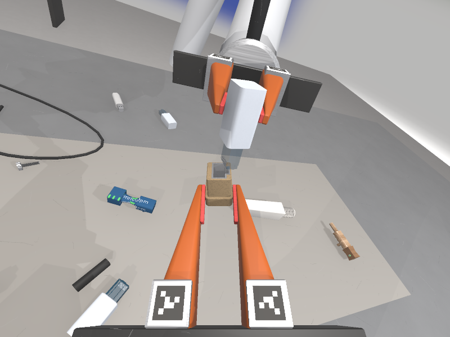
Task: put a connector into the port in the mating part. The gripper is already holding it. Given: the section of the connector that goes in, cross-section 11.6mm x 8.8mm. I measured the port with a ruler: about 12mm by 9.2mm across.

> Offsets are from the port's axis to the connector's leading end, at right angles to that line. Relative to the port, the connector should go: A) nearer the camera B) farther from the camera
A
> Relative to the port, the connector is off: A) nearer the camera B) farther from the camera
B
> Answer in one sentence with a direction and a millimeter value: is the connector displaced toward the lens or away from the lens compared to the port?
It is displaced 2.8 mm away from the lens.
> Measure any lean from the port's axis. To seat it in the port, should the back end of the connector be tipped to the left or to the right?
left
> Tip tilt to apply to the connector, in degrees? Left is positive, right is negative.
-10°
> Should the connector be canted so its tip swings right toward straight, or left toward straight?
Right
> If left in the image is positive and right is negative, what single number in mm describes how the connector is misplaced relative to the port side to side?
-5.6 mm
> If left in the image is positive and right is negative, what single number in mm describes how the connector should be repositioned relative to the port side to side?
+5.6 mm
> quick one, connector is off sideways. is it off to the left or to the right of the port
to the right
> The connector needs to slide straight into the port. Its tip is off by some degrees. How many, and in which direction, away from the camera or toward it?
8 degrees, toward the camera.
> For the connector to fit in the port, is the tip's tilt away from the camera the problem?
No
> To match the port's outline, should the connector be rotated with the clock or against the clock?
with
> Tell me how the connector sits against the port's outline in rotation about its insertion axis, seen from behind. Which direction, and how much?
Counterclockwise, 16 degrees
